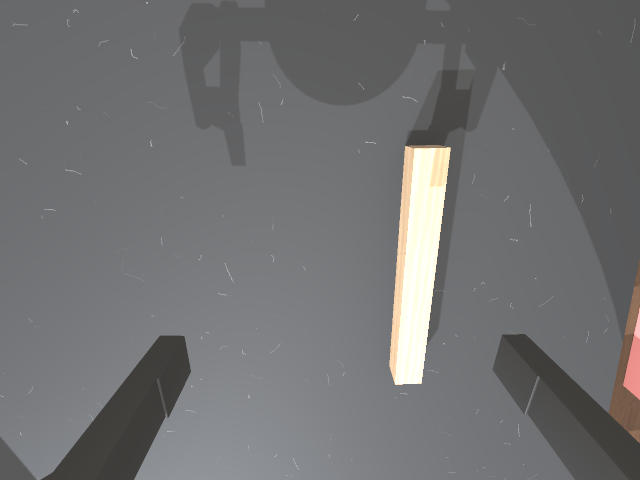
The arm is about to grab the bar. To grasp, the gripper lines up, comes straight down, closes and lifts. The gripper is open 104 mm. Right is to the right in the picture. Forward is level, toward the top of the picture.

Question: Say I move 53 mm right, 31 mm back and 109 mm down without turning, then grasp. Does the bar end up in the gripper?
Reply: Yes

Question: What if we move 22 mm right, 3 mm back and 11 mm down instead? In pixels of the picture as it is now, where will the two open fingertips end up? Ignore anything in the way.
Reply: [260, 340] and [537, 339]

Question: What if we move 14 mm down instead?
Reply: [202, 326] and [476, 325]

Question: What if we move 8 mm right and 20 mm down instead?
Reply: [228, 317] and [489, 316]

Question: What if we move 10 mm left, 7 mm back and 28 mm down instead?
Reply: [191, 319] and [433, 318]

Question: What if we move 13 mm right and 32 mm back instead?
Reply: [237, 422] and [513, 420]

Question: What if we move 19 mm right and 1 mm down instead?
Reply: [245, 351] and [549, 349]

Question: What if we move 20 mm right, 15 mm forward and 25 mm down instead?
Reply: [256, 277] and [518, 277]

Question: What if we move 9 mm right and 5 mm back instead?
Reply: [217, 365] and [519, 364]
